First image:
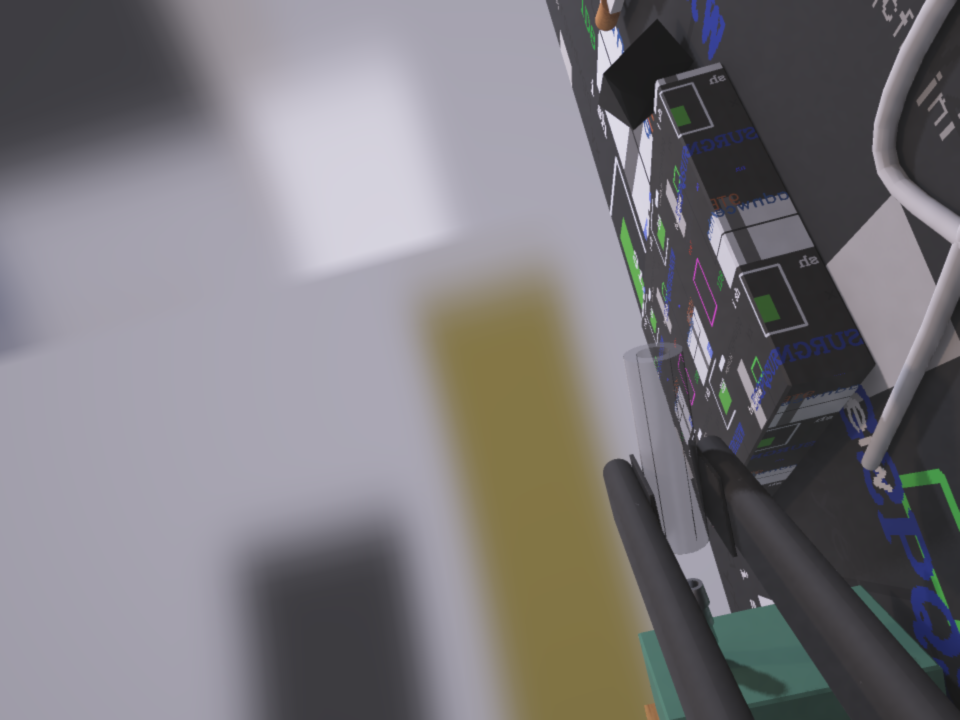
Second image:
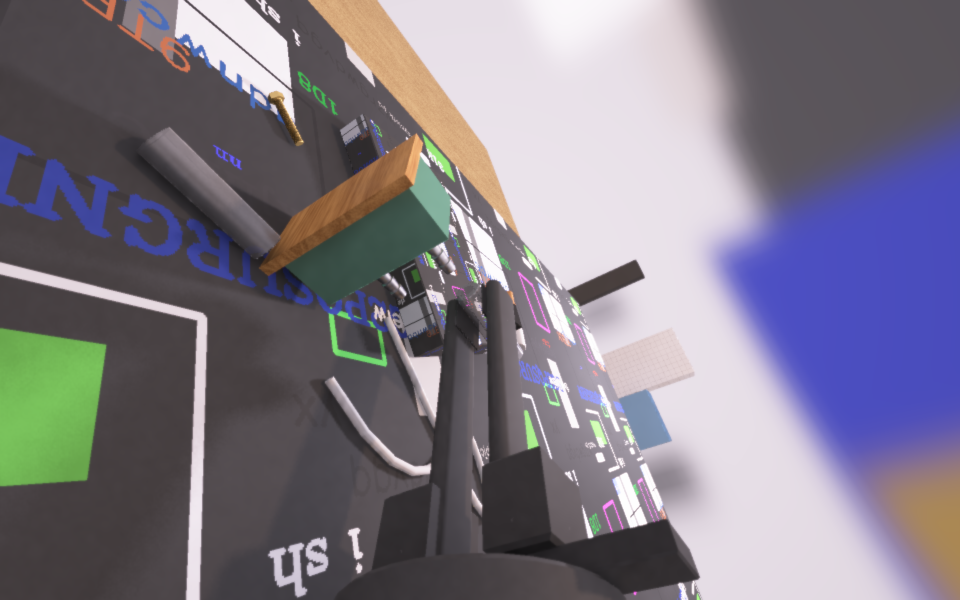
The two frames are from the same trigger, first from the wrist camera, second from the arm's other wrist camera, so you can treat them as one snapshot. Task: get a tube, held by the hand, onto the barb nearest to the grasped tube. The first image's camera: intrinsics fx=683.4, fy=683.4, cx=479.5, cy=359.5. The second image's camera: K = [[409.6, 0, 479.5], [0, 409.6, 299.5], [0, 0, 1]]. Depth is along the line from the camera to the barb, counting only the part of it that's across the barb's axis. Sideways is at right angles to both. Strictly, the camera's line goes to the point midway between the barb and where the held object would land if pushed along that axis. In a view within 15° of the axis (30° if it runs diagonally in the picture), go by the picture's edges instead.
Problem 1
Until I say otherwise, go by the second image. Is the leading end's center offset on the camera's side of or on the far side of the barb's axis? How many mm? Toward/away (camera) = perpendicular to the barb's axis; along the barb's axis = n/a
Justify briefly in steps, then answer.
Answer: The second image: leading end at (466,290), barb at (450,270)
The first image: leading end at (681,539), barb at (691,584)
Let g be the gap along the axis, d the offset away from the second image's camera, and s the offset to the right in the second image
s ≈ -0.2 mm
In the second image it looks 10.7 mm out along the axis: 0.88 g - 0.48 d = 10.7
In the first image it looks 9.0 mm out along the axis: 0.85 g + 0.52 d + 0.13 s = 9.0
Solving: g = 11.4 mm, d = -1.3 mm
=> Camera's side, 1.3 mm

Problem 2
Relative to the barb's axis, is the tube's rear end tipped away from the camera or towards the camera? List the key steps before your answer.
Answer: Leading end at (466,290)
10 mm back along its center line: (478,307)
If it were straight, that would be at (479,306)
The difference has a component of 0.8 px towards the camera
At about 1.34 px/mm, that's 0.8 / 1.34 = 0.6 mm
Its rear end leans asin(0.6 / 10) = 3° that way, so its leading end points away from the camera
=> Towards

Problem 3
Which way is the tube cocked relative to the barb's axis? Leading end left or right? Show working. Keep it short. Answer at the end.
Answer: Leading end at (466,290)
10 mm back along its center line: (478,307)
If it were straight, that would be at (479,306)
The difference has a component of 1.7 px left
At about 2.35 px/mm, that's 1.7 / 2.35 = 0.7 mm
Its rear end leans asin(0.7 / 10) = 4° that way, so its leading end points right
=> Right
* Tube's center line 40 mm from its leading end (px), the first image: (653,361)
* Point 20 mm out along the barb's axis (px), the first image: (673,499)
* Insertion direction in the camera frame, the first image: [0.26, 0.95, 0.20]
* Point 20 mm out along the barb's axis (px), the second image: (477,302)
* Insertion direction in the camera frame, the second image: [-0.52, -0.64, -0.56]
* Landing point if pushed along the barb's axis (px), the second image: (451,271)
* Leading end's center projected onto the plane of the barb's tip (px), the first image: (692,587)
